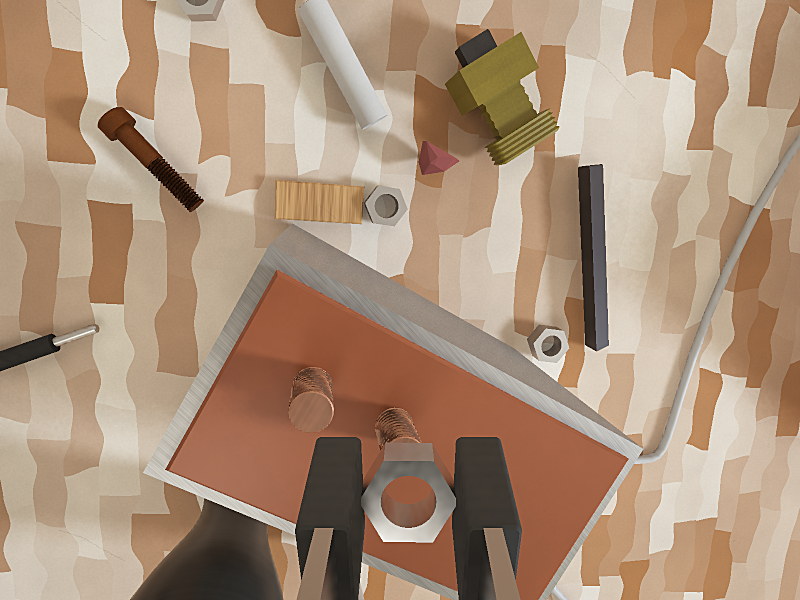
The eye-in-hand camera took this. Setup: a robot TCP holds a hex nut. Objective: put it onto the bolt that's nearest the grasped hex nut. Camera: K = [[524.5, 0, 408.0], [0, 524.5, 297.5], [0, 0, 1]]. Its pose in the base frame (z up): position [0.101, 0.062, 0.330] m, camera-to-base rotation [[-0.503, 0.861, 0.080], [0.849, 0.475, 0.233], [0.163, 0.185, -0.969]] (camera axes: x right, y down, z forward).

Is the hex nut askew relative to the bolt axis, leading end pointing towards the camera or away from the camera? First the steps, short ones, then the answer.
Leading end at (408, 480)
10 mm back along its center line: (408, 506)
If it were straight, that would be at (417, 508)
The difference has a component of 4.6 px towards the camera
At about 4.86 px/mm, that's 4.6 / 4.86 = 0.9 mm
Its rear end leans asin(0.9 / 10) = 5° that way, so its leading end points away from the camera
=> Away

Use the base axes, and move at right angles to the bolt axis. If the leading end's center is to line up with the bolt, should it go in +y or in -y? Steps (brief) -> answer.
Move right ≈ 0.6 mm, along [-0.73, 0.69, 0.00]
Move away from the camera ≈ 1.9 mm, along [0.69, 0.73, 0.00]
y: 0.6 × 0.69 + 1.9 × 0.73 = 1.8 mm
=> +y

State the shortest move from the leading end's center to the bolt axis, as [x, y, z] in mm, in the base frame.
[0.9, 1.8, 0.0]

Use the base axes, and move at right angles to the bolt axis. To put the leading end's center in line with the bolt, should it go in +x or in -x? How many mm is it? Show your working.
Move right ≈ 0.6 mm, along [-0.73, 0.69, 0.00]
Move away from the camera ≈ 1.9 mm, along [0.69, 0.73, 0.00]
x: 0.6 × -0.73 + 1.9 × 0.69 = 0.9 mm
=> 0.9 mm +x

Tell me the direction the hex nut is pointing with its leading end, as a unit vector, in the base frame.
[-0.04, 0.17, -0.99]

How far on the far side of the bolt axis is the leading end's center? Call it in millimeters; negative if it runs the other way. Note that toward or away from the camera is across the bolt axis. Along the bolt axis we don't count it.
-1.9

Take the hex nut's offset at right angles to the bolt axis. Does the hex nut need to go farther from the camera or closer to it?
Farther from the camera, by 1.9 mm.

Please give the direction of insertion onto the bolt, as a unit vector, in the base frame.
[0.00, 0.00, -1.00]

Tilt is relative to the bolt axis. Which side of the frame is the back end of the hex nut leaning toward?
Left

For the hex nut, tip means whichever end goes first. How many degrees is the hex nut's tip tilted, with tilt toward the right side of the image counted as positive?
8°

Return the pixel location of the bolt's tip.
(404, 456)

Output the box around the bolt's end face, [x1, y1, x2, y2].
[383, 437, 424, 476]

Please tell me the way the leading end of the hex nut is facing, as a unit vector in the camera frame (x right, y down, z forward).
[0.00, -0.14, 0.99]

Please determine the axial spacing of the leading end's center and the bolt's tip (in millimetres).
13.0

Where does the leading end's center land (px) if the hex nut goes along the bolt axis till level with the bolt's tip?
(399, 450)
